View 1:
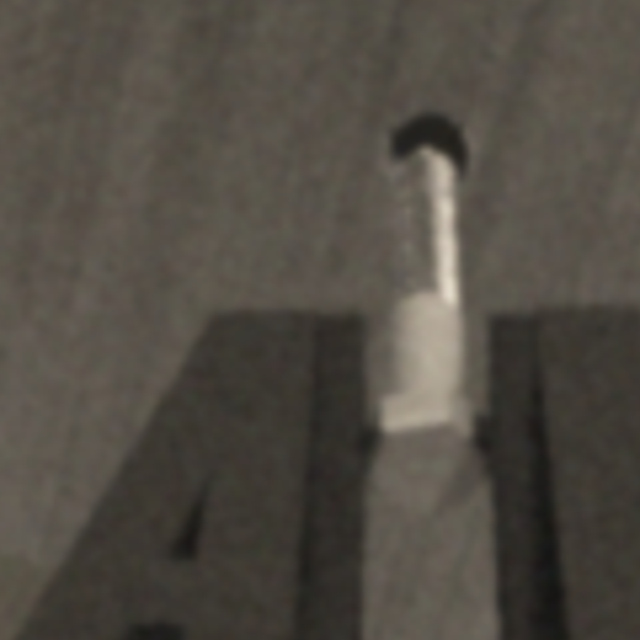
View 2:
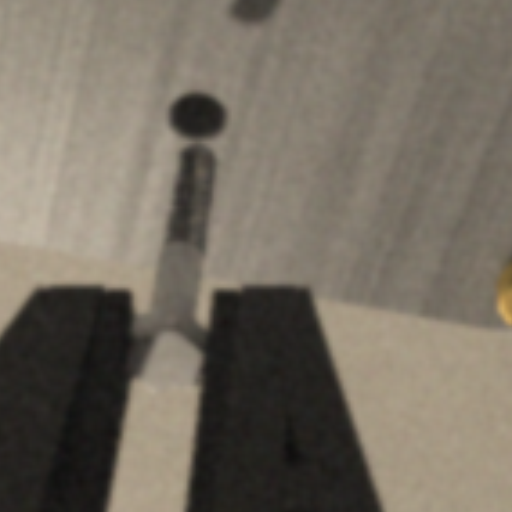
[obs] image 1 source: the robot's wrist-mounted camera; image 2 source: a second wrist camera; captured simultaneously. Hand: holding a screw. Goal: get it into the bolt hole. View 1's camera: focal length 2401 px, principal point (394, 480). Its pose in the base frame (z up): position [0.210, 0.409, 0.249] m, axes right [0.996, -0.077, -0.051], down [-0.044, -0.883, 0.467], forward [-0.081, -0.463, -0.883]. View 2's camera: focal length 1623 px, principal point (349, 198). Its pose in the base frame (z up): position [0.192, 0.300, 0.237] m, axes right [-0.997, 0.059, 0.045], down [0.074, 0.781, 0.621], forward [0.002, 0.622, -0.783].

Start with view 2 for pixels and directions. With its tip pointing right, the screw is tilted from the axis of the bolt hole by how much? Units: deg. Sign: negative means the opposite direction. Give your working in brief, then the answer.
Tip at (197, 160)
20 mm back along its center line: (170, 324)
If it were straight, that would be at (187, 355)
The difference has a component of 18.4 px left
At about 16.43 px/mm, that's 18.4 / 16.43 = 1.1 mm
Its rear end leans asin(1.1 / 20) = 3° that way, so its tip points right
Answer: +3

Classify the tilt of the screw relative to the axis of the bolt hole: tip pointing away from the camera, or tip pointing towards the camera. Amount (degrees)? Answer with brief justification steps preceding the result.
Tip at (197, 160)
20 mm back along its center line: (170, 324)
If it were straight, that would be at (187, 355)
The difference has a component of 28.1 px towards the camera
At about 11.93 px/mm, that's 28.1 / 11.93 = 2.4 mm
Its rear end leans asin(2.4 / 20) = 7° that way, so its tip points away from the camera
Answer: Away, 7°

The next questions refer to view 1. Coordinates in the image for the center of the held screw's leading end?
(424, 179)

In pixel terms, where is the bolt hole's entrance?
(429, 156)

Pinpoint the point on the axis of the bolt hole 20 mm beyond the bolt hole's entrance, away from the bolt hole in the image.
(410, 327)

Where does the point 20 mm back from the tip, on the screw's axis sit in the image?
(427, 416)

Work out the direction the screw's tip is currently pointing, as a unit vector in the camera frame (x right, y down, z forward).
[0.00, -0.57, 0.82]

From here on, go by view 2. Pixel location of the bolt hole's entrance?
(198, 116)

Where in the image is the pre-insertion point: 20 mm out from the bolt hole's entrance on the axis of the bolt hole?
(189, 299)

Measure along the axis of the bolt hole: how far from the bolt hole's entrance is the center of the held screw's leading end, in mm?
4.6 mm

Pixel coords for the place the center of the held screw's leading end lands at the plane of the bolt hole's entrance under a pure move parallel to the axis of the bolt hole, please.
(198, 122)

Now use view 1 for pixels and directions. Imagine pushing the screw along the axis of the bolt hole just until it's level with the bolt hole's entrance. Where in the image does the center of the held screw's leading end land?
(428, 145)

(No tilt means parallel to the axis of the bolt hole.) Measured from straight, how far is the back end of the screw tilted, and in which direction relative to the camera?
7°, away from the camera

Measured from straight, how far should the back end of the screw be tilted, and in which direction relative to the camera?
7°, toward the camera
